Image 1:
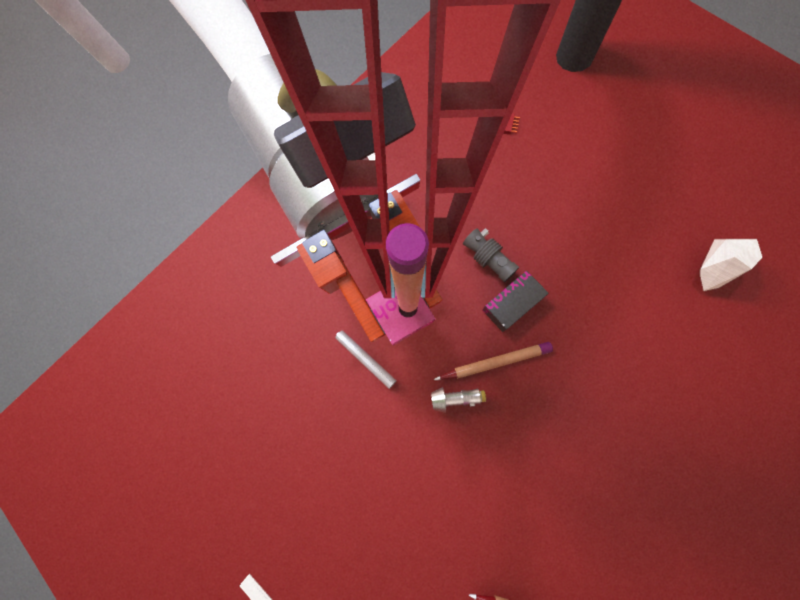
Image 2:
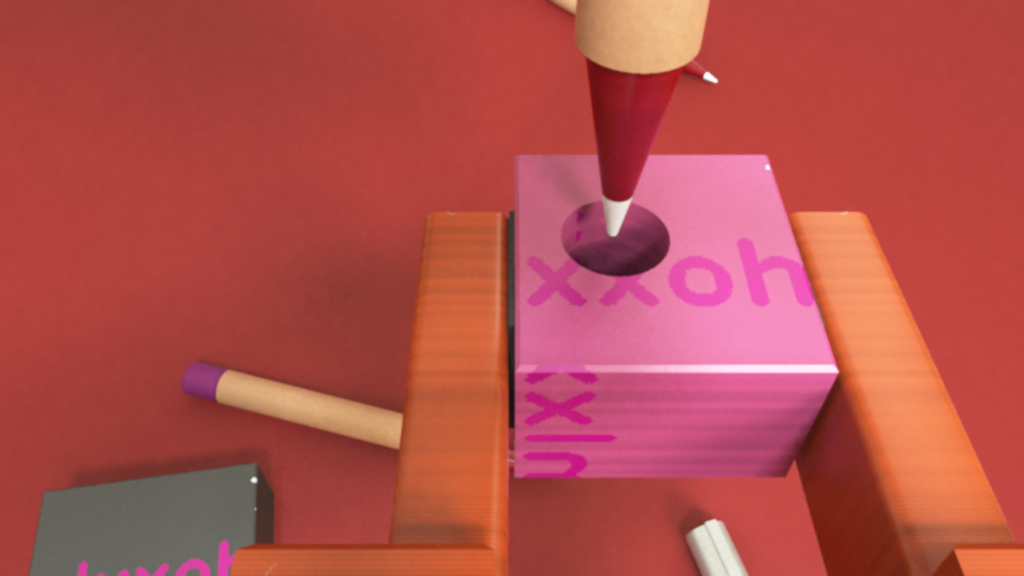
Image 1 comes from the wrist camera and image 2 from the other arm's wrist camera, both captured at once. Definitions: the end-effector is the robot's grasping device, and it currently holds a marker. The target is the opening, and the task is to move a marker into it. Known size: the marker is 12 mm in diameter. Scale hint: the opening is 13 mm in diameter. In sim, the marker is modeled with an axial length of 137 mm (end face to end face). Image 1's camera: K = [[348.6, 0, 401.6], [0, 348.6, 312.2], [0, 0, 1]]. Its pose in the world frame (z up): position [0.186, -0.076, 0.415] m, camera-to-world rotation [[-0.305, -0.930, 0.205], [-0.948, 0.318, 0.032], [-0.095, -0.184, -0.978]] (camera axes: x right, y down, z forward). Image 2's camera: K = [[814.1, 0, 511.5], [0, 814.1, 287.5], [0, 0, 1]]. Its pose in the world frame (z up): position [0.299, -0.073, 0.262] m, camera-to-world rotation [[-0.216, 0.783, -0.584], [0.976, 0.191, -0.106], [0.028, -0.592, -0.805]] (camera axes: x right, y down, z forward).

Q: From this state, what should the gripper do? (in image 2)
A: It's lined up and straight, so slide it straight in.
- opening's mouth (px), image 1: [408, 307]
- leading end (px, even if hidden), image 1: [408, 307]
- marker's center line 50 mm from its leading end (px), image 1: [408, 295]
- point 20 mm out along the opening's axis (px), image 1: [407, 303]
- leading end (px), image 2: [612, 232]
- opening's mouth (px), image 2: [615, 236]
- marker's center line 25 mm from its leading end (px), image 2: [636, 44]
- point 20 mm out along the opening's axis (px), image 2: [634, 94]
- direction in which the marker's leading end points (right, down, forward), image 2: [0.00, 0.67, 0.74]
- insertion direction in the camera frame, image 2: [0.00, 0.67, 0.74]
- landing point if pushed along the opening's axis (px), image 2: [612, 236]
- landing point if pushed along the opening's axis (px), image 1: [408, 307]
